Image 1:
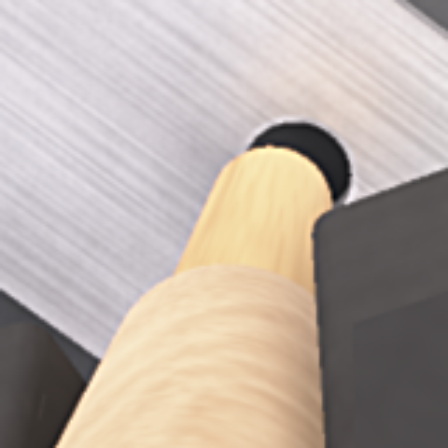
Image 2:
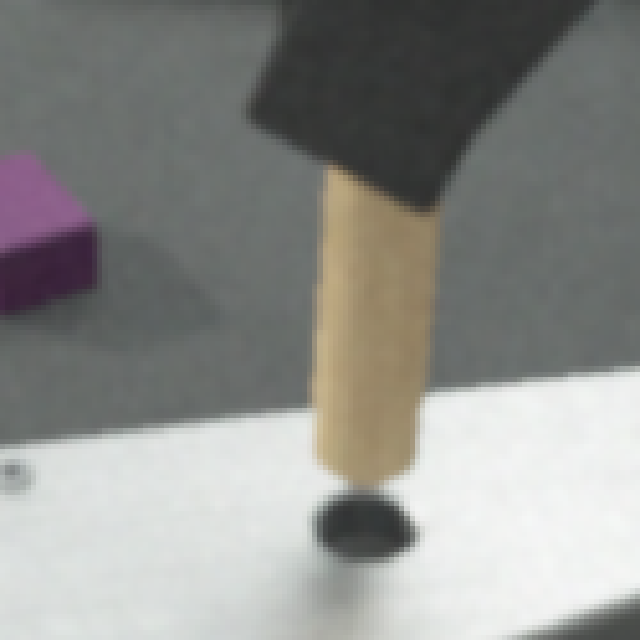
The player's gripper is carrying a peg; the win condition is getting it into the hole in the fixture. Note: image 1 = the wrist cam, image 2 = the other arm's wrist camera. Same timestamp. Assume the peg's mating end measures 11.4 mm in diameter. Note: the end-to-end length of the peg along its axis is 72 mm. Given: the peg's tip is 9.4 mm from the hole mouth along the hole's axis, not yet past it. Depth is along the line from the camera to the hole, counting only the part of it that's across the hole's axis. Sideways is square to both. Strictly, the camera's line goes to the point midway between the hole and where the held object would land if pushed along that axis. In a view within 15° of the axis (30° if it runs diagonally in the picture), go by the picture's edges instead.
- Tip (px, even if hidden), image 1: [271, 203]
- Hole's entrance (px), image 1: [295, 177]
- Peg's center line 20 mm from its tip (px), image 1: [257, 267]
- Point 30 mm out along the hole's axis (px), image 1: [252, 278]
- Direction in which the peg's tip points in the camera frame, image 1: [0.05, -0.22, 0.97]
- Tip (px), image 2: [364, 462]
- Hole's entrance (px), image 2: [367, 523]
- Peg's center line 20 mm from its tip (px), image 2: [376, 299]
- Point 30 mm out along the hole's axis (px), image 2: [380, 297]
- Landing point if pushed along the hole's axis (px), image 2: [360, 528]
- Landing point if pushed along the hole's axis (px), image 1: [283, 177]
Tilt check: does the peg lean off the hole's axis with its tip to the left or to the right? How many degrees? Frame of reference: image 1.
3 degrees left
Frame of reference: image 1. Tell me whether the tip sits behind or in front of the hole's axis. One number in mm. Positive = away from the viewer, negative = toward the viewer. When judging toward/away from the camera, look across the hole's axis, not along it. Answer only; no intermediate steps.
0.5
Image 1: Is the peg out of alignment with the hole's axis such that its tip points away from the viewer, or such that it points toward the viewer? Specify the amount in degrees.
4 degrees away
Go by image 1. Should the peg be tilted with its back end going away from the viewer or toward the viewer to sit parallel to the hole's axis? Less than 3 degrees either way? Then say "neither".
Away
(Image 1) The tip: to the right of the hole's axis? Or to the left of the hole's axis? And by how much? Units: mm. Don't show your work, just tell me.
1.1 mm left
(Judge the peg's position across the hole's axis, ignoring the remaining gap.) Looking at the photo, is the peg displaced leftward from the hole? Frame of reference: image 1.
Yes
